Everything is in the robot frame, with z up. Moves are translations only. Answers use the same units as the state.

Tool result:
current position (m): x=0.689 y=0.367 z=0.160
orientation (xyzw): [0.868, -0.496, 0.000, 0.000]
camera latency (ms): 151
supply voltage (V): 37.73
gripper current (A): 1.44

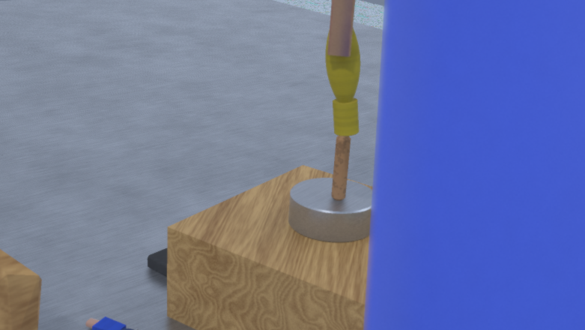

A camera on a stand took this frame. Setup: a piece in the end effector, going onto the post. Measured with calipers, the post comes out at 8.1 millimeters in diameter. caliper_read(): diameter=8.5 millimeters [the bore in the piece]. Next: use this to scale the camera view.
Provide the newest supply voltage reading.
37.73 V
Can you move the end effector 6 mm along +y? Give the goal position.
x=0.689 y=0.373 z=0.160
